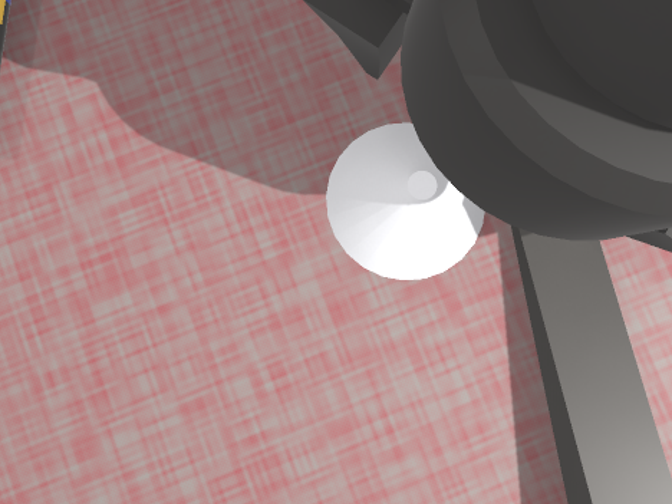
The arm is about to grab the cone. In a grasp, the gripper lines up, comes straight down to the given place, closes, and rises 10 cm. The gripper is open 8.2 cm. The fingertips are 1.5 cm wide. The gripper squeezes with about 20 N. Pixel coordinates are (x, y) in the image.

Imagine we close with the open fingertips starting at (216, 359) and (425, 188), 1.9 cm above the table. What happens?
A finger hits the cone on the way in.
